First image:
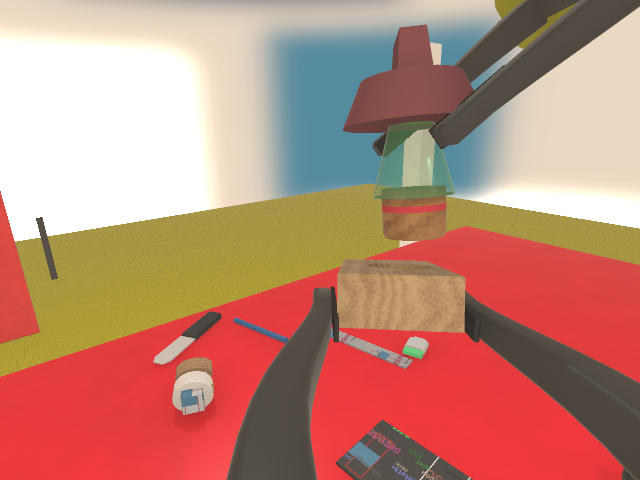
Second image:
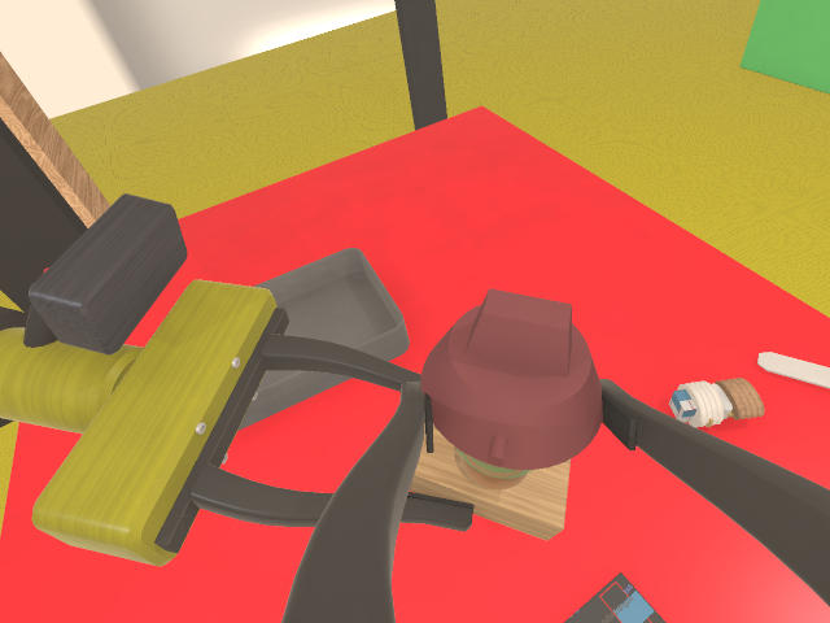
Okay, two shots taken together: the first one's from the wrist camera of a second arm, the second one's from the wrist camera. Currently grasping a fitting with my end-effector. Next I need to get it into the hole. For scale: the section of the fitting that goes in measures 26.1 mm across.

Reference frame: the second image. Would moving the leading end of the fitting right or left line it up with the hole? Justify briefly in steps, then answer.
Tip at [494, 457], hole at [487, 455]
Gap along the axis ≈ 13.2 mm
Pushed straight in, it lands at [486, 469]
Its miss has a component of 2.9 px left
Scale that way ≈ 2.45 px/mm
Offset = 2.9 / 2.45 = 1.2 mm
=> Right
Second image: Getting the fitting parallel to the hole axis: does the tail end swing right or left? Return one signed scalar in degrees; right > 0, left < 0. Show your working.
Tip at [494, 457]
50 mm back along its center line: [512, 375]
If it were straight, that would be at [538, 393]
The difference has a component of 22.2 px left
At about 3.26 px/mm, that's 22.2 / 3.26 = 6.8 mm
Its tail end leans asin(6.8 / 50) = 8° that way, so its tip points right
=> 8
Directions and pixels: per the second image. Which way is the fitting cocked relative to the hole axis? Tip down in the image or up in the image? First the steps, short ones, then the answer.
Tip at [494, 457]
50 mm back along its center line: [512, 375]
If it were straight, that would be at [538, 393]
The difference has a component of 17.6 px up in the image
At about 3.01 px/mm, that's 17.6 / 3.01 = 5.8 mm
Its tail end leans asin(5.8 / 50) = 7° that way, so its tip points down in the image
=> Down
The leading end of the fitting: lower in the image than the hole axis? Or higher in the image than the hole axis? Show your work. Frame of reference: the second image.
Tip at [494, 457], hole at [487, 455]
Gap along the axis ≈ 13.2 mm
Pushed straight in, it lands at [486, 469]
Its miss has a component of 15.1 px down in the image
Scale that way ≈ 2.47 px/mm
Offset = 15.1 / 2.47 = 6.1 mm
=> Lower
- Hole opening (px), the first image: [399, 266]
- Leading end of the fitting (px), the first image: [414, 235]
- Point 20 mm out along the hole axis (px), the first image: [399, 219]
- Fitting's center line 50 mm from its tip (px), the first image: [410, 113]
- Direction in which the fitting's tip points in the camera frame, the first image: [0.07, 0.98, 0.17]
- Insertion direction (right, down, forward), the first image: [-0.02, 1.00, 0.01]
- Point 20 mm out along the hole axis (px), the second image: [500, 434]
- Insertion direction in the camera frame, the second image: [-0.13, 0.62, 0.78]
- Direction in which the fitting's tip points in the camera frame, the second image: [0.01, 0.71, 0.70]
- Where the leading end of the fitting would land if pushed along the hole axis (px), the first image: [413, 266]
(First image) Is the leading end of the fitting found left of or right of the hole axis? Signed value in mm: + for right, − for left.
6.0
